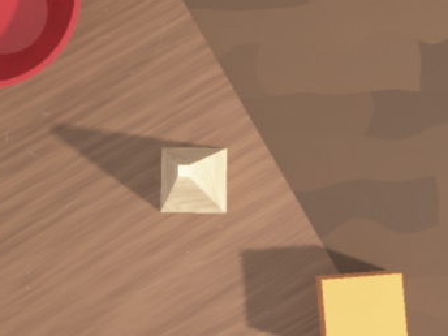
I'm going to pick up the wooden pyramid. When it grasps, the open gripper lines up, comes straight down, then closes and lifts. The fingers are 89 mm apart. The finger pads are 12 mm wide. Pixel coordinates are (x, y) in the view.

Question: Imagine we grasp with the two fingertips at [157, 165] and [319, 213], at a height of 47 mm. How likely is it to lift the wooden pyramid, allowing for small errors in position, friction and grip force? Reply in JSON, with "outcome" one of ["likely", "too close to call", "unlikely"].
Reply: {"outcome": "too close to call"}
